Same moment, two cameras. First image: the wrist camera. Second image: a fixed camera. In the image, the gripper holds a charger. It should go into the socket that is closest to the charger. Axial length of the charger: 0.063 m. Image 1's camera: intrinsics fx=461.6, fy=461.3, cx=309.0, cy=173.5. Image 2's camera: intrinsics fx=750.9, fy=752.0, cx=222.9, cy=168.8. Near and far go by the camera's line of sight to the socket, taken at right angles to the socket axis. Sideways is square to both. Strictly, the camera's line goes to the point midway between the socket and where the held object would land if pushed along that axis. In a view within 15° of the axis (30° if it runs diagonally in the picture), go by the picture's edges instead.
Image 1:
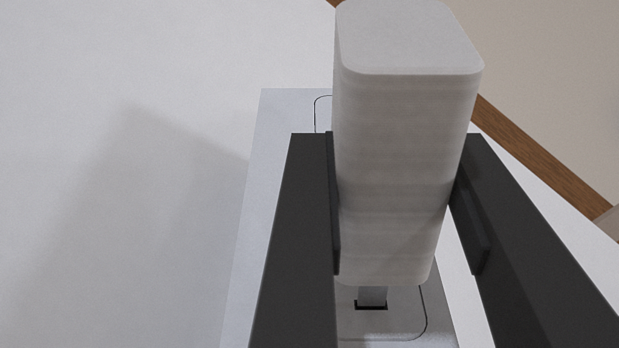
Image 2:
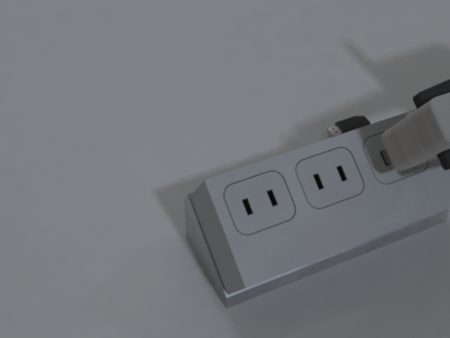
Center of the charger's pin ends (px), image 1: (368, 281)
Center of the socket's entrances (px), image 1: (368, 282)
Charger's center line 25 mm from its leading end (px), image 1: (378, 207)
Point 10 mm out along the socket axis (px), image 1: (371, 255)
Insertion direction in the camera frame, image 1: [0.00, 0.77, 0.64]
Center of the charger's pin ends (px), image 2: (396, 154)
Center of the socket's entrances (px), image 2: (396, 154)
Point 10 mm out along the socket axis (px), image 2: (405, 148)
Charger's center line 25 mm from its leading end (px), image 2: (420, 139)
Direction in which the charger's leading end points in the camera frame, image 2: [-0.23, 0.25, 0.94]
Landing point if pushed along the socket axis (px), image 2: (395, 154)
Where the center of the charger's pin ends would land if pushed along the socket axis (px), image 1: (368, 282)
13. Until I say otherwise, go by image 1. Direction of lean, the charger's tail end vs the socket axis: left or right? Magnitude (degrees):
0 degrees
